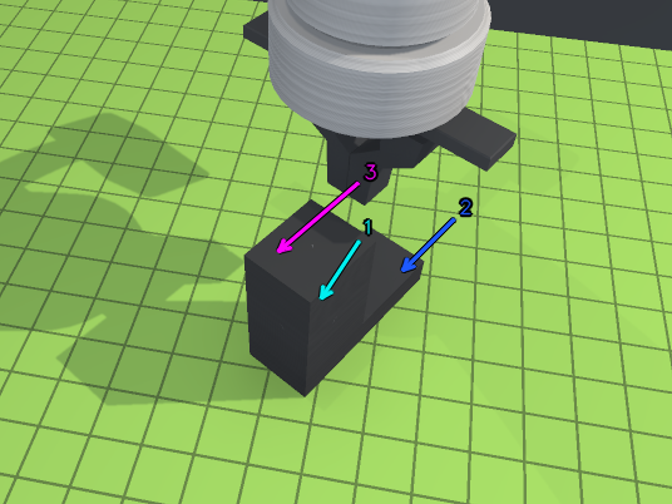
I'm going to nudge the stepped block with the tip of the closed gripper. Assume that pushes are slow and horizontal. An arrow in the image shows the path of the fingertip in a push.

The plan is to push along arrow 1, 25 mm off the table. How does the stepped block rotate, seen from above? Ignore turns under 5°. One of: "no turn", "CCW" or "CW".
no turn

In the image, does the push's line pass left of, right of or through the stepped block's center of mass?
Through it

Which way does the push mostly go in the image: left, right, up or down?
down

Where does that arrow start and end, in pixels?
From (358, 241) to (321, 297)
